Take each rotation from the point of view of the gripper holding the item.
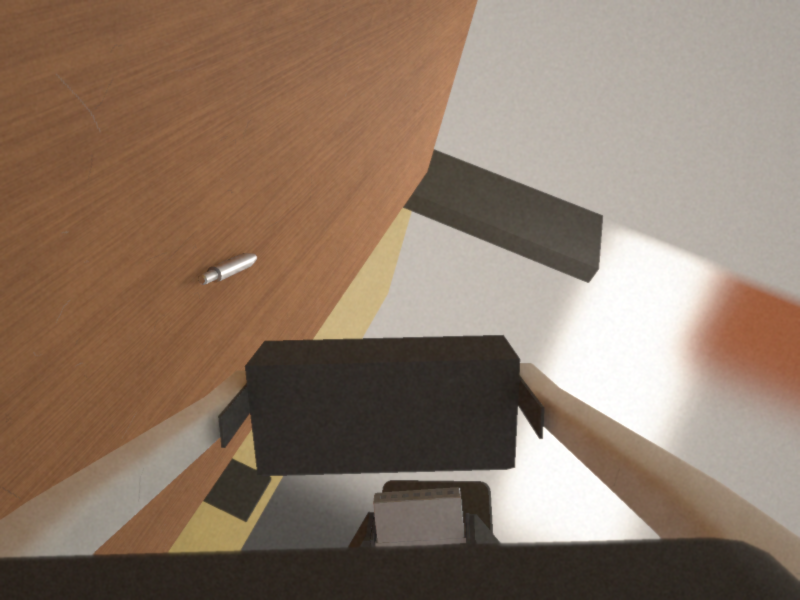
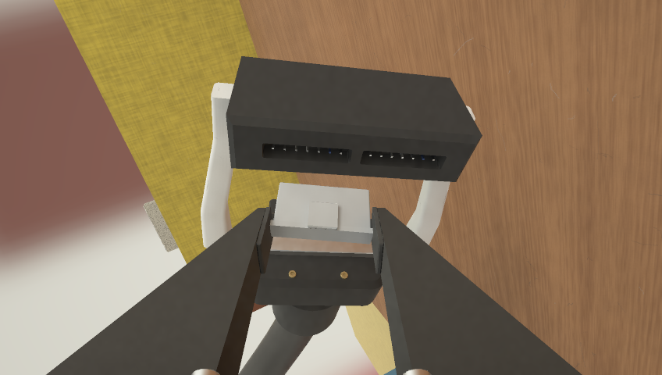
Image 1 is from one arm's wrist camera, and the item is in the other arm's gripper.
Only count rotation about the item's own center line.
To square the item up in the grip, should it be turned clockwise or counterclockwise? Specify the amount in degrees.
counterclockwise, 5°

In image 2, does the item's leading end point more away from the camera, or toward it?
away

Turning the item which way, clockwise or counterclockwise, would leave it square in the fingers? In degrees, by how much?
counterclockwise, 5°
